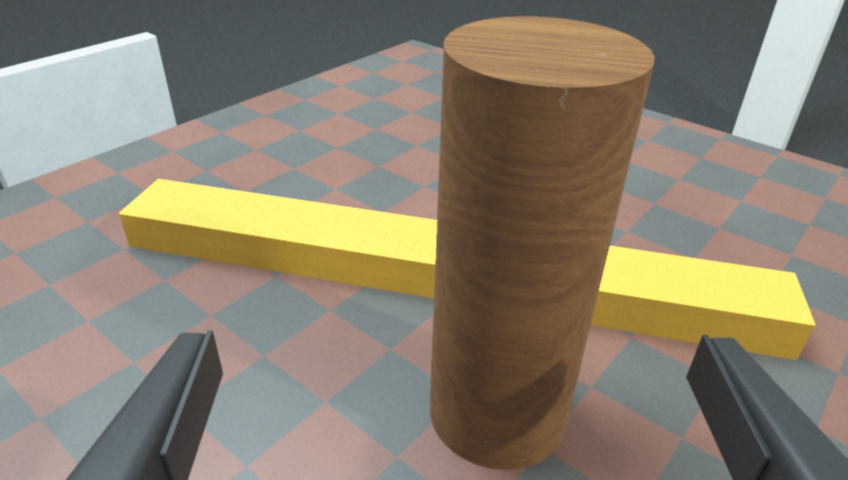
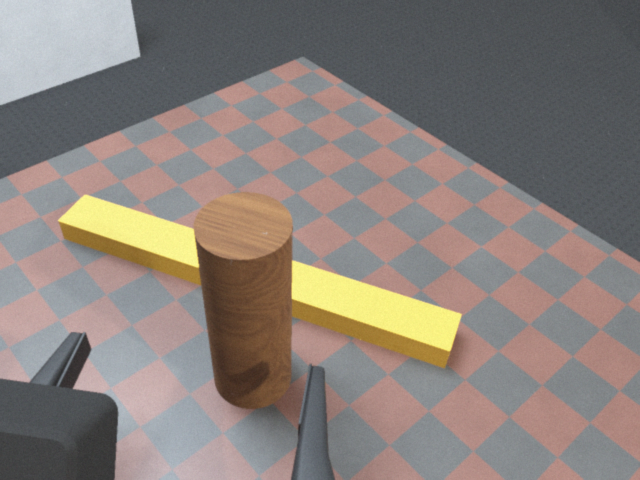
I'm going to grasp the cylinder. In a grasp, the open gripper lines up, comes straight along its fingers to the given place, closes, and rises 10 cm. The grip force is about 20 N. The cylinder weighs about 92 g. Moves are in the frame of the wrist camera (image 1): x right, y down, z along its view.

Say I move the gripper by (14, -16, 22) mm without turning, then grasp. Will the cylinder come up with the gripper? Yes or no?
Yes

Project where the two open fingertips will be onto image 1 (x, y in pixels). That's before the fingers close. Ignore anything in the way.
(304, 272) and (710, 276)

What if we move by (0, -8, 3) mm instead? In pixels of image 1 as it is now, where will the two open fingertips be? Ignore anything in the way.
(223, 313) and (687, 317)

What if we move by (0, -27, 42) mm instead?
(268, 230) and (629, 234)

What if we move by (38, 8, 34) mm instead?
(403, 358) and (781, 361)
